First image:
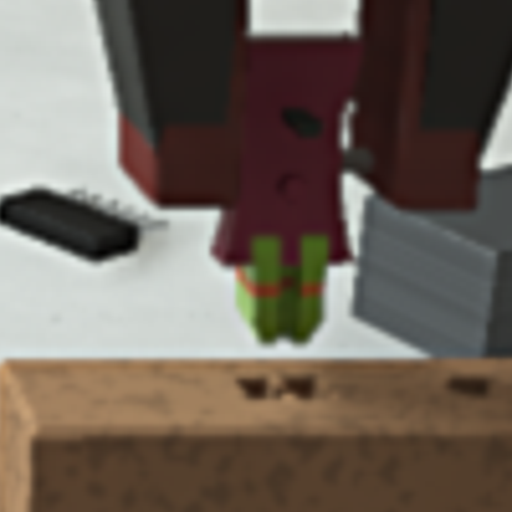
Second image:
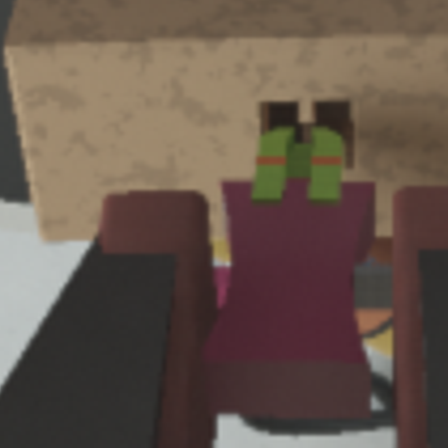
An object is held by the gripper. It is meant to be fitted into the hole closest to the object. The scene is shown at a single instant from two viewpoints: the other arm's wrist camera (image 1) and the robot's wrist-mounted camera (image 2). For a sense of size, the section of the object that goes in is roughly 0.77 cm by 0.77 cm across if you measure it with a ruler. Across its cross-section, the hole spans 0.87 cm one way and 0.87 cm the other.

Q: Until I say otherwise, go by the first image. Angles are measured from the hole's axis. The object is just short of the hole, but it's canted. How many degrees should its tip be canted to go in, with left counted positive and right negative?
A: +2°
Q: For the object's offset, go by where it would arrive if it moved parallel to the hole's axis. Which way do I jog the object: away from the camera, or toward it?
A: toward
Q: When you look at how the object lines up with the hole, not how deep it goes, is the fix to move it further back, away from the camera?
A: No
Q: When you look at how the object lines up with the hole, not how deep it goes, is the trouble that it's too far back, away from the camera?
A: Yes
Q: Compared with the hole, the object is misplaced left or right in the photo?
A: Left
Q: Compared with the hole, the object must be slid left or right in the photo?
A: Right
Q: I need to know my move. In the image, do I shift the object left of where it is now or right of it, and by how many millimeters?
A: Right of it, 0.9 mm
